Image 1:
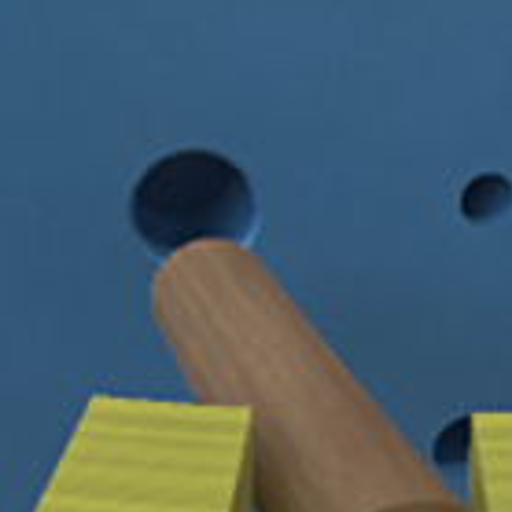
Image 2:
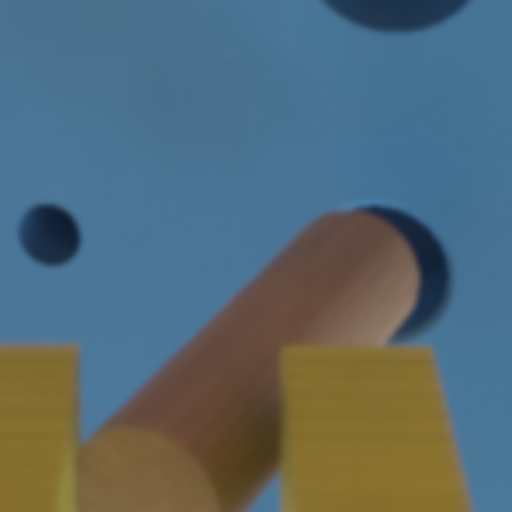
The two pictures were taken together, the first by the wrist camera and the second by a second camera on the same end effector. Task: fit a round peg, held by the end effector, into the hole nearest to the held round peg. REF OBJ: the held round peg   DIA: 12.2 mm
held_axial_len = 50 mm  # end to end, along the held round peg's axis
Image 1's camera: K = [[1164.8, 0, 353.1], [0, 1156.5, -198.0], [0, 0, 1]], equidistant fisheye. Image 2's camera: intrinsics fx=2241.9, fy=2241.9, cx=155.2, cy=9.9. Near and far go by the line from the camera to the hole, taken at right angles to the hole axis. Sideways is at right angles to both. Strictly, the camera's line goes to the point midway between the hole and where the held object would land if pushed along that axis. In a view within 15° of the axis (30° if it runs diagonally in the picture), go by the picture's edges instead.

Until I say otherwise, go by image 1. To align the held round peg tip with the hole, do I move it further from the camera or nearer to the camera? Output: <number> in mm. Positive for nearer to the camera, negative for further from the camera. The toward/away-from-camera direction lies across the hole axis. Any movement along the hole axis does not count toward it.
4.5
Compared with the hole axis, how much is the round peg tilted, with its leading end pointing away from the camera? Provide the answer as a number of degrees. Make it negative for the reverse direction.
-2.0
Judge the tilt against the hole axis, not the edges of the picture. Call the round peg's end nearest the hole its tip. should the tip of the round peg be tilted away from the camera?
yes
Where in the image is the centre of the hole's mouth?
[195, 211]
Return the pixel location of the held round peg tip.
[209, 294]
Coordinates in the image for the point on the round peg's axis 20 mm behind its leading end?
[266, 381]
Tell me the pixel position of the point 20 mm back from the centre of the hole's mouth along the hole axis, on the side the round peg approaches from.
[218, 280]
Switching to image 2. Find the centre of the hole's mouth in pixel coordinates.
[378, 273]
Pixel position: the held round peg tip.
[354, 273]
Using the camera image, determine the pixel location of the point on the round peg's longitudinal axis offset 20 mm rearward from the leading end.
[280, 353]
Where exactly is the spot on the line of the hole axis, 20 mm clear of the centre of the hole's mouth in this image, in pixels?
[337, 352]
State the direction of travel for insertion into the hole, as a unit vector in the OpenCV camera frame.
[0.28, -0.25, 0.93]
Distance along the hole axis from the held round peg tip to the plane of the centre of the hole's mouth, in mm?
12.4 mm
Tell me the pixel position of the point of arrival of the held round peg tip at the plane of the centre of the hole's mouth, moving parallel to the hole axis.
[378, 227]
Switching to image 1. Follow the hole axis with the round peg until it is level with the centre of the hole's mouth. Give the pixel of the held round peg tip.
[196, 250]
